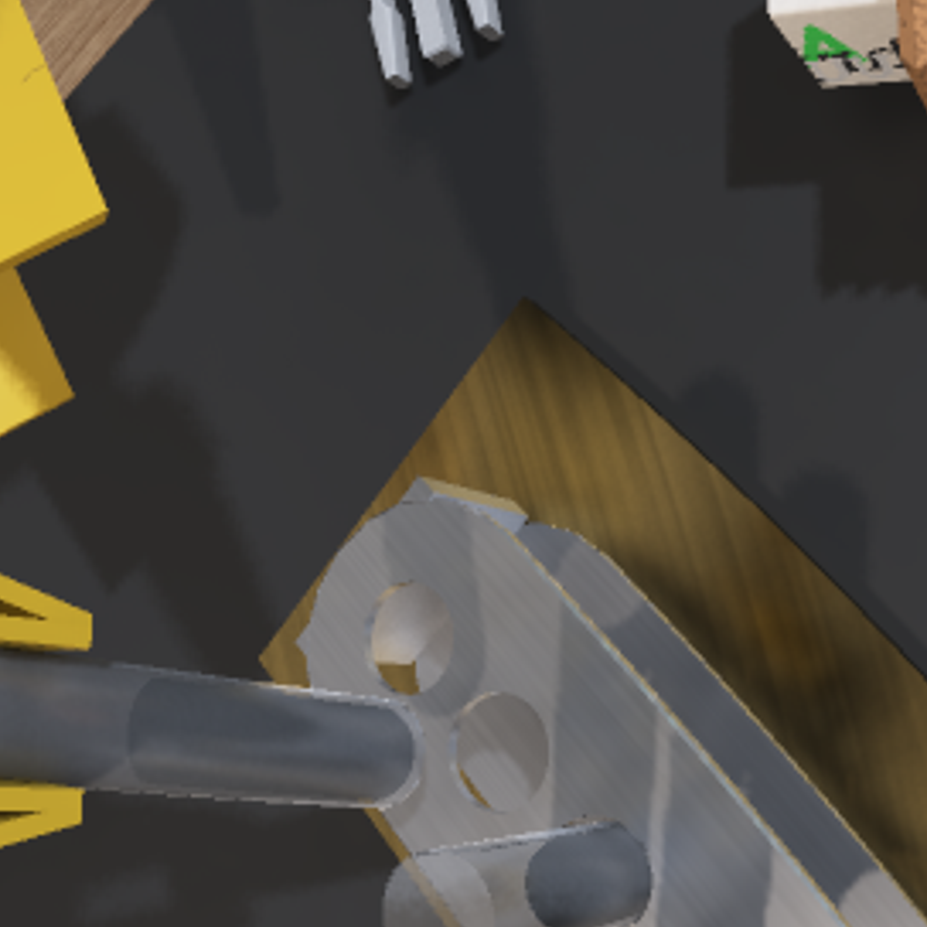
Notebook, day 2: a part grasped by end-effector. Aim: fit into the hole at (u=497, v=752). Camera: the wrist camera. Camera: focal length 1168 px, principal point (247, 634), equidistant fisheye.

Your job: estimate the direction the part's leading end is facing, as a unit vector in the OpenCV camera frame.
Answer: [0.82, 0.13, 0.55]
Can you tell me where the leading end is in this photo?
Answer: (391, 754)
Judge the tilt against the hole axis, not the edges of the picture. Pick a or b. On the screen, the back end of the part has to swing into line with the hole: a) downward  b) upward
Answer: a
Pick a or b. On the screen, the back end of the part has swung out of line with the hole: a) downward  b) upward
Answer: b
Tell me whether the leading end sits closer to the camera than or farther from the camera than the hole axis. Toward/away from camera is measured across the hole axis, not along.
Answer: Farther
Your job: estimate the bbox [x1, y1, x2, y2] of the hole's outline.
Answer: [448, 692, 549, 812]
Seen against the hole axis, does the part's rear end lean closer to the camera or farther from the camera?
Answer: Farther
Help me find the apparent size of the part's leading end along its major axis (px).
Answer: 97
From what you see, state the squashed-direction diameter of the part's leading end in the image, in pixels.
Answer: 64
